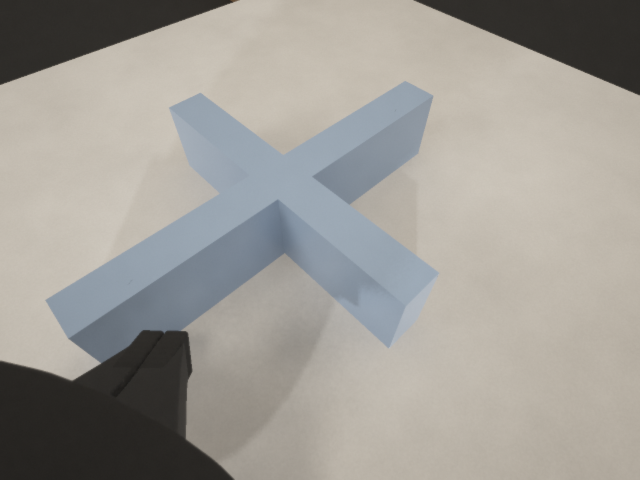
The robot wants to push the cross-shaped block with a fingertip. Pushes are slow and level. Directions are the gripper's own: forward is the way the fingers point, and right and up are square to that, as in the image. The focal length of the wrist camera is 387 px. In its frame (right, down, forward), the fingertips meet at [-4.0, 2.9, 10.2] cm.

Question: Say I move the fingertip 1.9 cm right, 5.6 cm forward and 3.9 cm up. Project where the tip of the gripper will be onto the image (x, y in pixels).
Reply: [266, 170]

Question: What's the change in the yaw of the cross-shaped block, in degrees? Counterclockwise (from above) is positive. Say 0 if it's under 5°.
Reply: -20

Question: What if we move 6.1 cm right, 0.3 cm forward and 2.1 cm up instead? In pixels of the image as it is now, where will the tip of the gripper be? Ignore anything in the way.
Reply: [405, 280]

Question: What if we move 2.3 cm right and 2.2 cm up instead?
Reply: [252, 276]

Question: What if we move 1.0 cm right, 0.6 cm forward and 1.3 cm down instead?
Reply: [214, 378]
